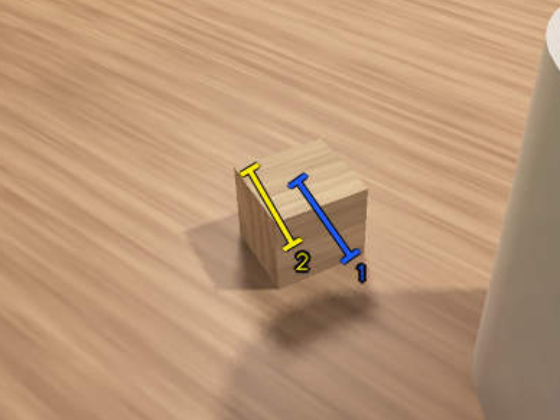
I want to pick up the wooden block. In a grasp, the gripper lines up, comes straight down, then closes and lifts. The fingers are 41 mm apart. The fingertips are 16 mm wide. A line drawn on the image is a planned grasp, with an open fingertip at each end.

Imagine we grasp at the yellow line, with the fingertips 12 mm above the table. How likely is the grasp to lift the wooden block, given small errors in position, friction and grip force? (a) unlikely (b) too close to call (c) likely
a
